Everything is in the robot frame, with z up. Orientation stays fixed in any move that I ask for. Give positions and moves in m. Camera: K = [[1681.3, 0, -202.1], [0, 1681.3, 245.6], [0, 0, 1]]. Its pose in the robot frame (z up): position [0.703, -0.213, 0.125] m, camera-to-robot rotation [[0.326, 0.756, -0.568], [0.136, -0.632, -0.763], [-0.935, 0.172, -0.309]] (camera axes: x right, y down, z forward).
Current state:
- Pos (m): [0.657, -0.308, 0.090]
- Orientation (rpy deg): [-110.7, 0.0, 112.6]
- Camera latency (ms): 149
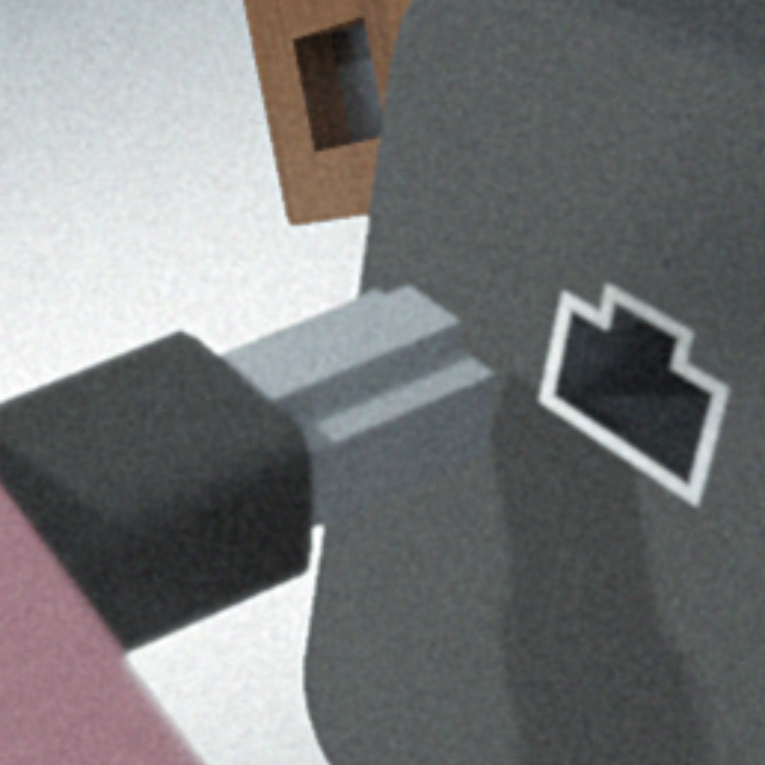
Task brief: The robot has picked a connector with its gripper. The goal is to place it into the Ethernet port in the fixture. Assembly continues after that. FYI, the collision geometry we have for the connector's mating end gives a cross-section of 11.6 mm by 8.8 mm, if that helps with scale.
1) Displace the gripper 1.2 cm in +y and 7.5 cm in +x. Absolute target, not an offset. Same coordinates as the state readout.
[0.732, -0.296, 0.090]

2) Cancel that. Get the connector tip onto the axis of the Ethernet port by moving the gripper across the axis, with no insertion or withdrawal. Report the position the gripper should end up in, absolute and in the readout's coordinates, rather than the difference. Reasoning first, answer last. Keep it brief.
Now at [0.657, -0.308, 0.090]
Move by [0.007, 0.004, 0.000]
x: 0.657 + 0.007 = 0.664
y: -0.308 + 0.004 = -0.304
z: 0.090 + 0.000 = 0.090
Answer: [0.664, -0.304, 0.090]
